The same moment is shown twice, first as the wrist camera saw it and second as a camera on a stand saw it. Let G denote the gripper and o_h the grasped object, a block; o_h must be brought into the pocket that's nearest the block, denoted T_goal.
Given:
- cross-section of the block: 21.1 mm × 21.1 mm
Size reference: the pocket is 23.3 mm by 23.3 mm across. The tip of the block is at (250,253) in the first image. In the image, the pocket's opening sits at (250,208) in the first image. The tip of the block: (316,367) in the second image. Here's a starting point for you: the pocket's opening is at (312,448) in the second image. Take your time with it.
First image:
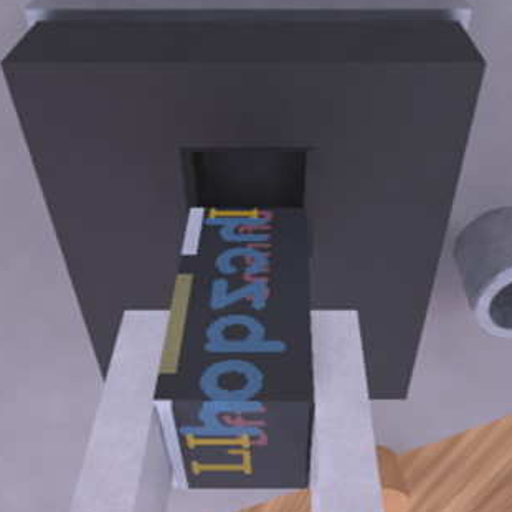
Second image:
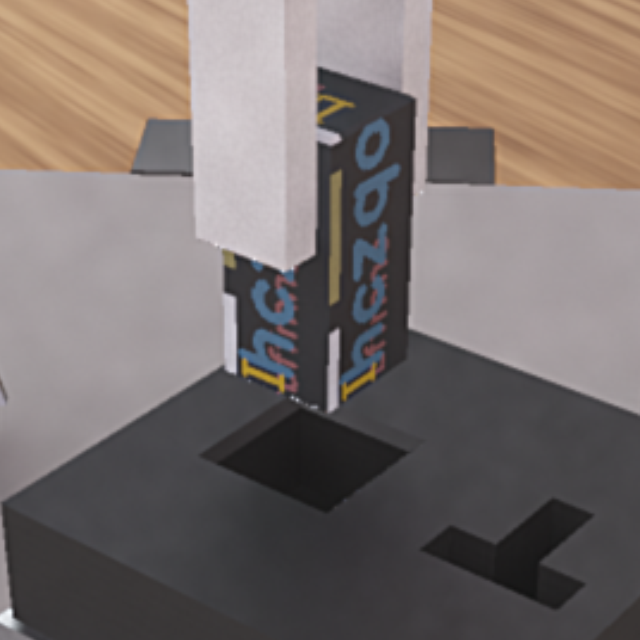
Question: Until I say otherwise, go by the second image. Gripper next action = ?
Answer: It's lined up and straight, so slide it straight in.
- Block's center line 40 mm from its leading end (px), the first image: (240,413)
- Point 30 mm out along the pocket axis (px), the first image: (244,299)
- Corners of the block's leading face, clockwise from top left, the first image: (195,209), (302,209), (299,291), (205,291)
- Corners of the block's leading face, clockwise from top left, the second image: (231,372), (306,325), (401,362), (327,413)
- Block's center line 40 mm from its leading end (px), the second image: (318,142)
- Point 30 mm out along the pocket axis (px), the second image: (312,290)
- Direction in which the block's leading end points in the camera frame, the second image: [0.00, 0.83, 0.55]
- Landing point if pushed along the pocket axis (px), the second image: (316,447)
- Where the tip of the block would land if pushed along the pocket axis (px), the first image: (253,209)

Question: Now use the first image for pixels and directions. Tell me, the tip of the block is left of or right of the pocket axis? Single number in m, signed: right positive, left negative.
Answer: 0.0006
